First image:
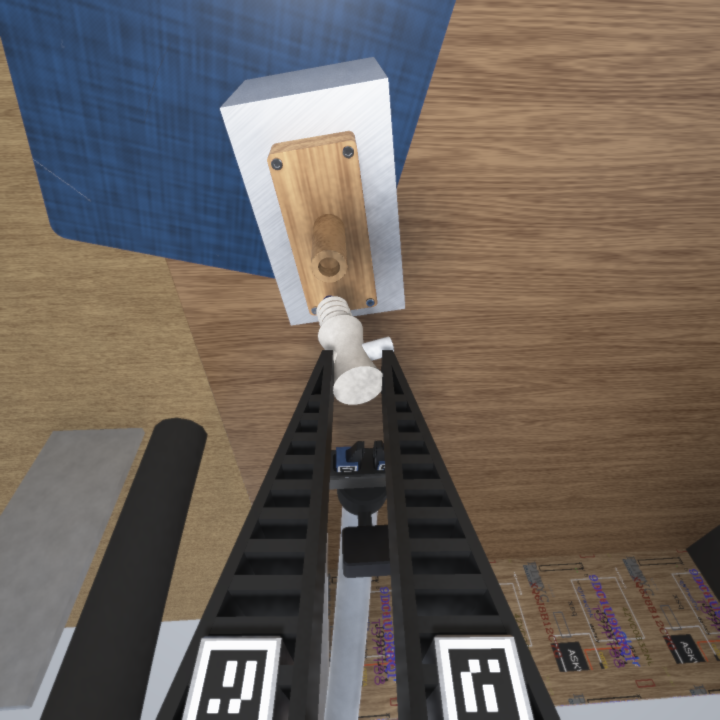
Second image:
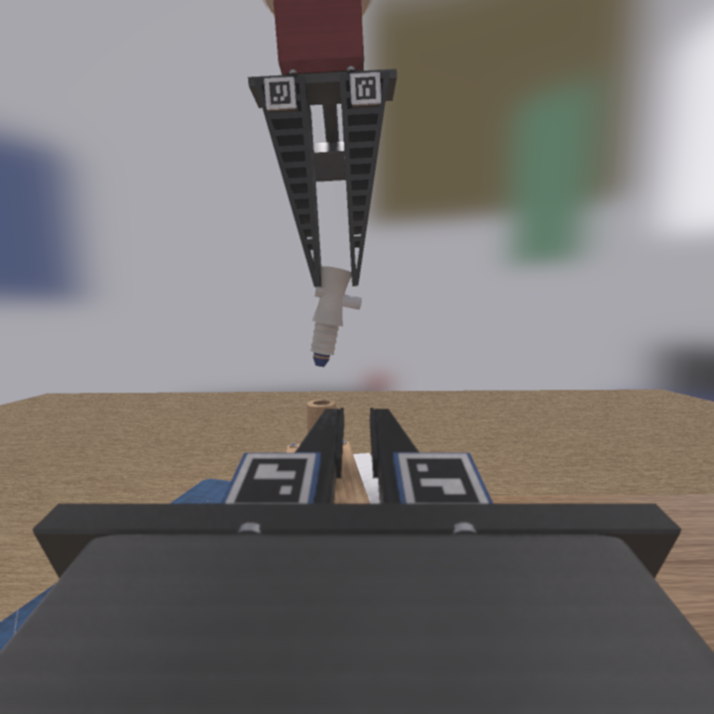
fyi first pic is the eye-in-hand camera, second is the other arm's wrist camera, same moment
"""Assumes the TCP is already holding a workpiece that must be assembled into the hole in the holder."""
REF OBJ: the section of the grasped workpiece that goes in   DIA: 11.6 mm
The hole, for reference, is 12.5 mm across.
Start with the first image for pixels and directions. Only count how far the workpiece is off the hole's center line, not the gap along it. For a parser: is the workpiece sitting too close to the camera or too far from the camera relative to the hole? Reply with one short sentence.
It is too far from the camera.

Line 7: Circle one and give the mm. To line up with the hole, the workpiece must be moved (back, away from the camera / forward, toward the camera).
Forward, toward the camera, 4.5 mm

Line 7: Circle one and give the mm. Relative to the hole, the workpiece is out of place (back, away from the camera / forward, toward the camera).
Back, away from the camera, 4.5 mm

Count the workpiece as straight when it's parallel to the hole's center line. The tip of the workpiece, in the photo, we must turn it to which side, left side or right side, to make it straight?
right

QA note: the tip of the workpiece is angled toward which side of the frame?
Left
